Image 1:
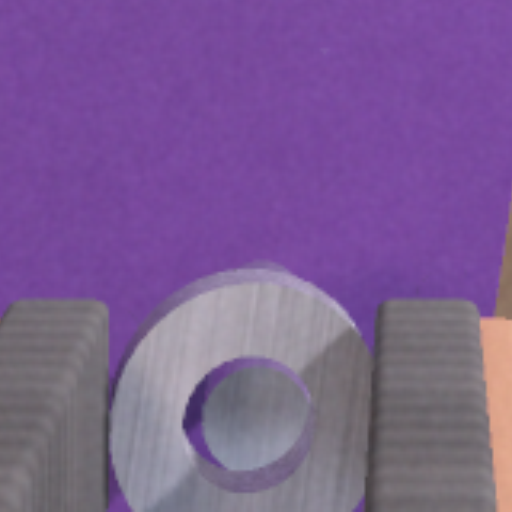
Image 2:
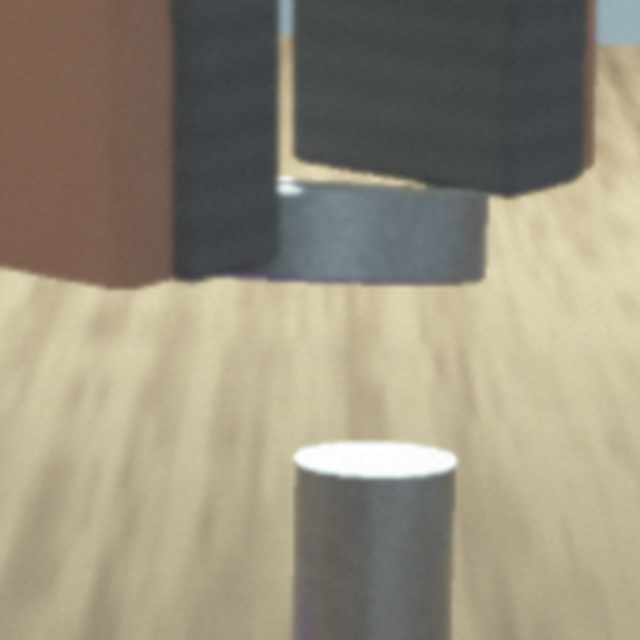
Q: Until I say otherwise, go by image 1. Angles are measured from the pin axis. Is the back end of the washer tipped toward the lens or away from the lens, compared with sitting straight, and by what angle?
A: Toward the lens, 3°
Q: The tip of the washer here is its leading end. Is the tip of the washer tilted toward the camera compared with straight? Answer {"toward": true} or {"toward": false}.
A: {"toward": false}
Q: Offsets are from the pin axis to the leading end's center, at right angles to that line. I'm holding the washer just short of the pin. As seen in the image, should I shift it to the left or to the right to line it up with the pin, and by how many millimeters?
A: To the right, 1.0 mm
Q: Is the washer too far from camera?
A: No
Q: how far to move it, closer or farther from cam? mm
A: farther, 4.8 mm
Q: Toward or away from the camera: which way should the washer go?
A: Away from the camera
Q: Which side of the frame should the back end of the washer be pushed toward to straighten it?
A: Left
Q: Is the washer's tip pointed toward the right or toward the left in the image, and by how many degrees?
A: Toward the left, 5°
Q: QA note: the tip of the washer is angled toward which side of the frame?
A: Left
